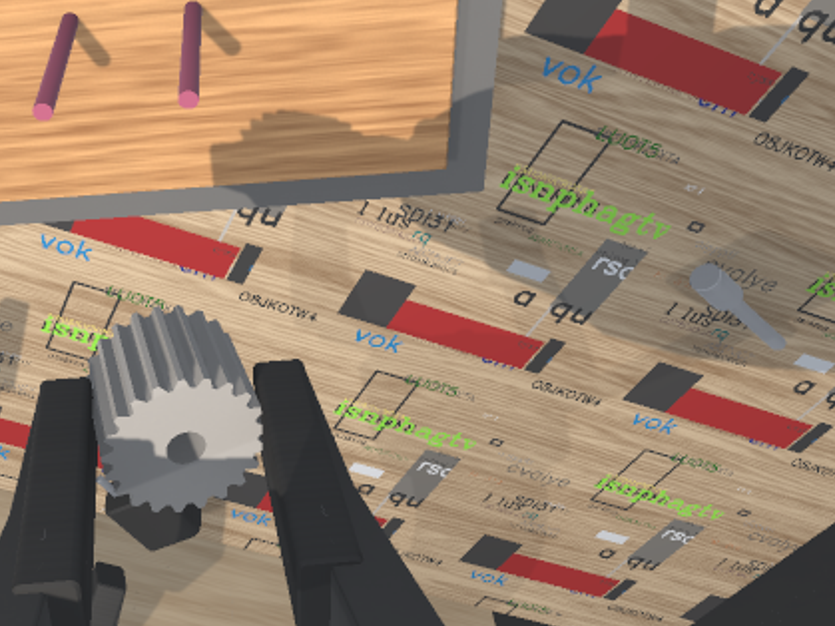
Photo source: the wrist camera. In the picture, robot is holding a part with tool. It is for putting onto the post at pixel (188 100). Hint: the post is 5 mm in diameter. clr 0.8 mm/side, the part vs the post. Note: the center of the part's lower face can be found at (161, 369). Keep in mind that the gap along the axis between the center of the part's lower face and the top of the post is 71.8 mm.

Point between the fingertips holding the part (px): (174, 402)
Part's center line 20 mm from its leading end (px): (185, 445)
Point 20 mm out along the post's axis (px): (185, 147)
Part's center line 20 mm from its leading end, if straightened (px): (155, 462)
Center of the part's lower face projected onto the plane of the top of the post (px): (176, 147)
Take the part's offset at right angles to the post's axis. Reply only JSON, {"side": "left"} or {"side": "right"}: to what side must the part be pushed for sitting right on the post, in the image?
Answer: {"side": "right"}
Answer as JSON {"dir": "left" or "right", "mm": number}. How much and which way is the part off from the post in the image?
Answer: {"dir": "left", "mm": 2}
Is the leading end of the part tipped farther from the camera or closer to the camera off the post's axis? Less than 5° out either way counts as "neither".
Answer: Farther
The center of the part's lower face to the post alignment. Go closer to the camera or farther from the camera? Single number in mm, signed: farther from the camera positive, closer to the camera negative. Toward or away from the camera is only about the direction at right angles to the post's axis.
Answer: -14
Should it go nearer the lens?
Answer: Yes
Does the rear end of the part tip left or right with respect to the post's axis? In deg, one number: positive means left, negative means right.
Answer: -14
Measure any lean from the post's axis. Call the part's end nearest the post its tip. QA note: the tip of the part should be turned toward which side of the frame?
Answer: Right
